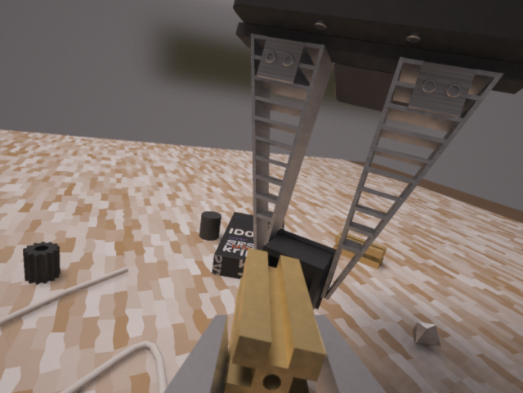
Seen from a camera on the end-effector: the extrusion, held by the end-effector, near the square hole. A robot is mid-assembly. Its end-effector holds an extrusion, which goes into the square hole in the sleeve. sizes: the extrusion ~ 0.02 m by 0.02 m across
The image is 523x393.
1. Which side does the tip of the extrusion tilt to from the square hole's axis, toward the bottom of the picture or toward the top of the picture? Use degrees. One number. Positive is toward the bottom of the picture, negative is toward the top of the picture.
-6
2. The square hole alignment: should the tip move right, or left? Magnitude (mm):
5 mm right
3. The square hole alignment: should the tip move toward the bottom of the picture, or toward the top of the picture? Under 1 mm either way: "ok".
Down
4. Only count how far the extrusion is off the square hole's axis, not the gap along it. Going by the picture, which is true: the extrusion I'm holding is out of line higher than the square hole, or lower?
higher
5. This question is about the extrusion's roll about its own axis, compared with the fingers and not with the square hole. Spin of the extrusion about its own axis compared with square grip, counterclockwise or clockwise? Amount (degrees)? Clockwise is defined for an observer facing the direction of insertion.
14° clockwise
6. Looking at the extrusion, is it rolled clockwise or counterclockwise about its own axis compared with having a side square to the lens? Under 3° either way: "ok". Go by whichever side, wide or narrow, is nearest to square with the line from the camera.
Clockwise
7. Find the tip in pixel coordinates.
[267, 276]
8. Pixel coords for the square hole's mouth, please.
[284, 286]
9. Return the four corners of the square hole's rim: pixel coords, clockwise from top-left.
[267, 254], [314, 273], [300, 318], [255, 297]
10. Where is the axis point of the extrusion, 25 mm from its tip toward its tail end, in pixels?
[269, 313]
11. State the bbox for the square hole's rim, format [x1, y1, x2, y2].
[255, 254, 314, 318]
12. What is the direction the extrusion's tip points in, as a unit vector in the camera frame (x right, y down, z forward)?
[0.00, -0.21, 0.98]
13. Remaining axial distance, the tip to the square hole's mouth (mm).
6 mm
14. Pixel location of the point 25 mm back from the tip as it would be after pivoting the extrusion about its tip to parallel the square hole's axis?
[240, 303]
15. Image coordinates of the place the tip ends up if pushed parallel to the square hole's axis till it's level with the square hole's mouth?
[272, 272]
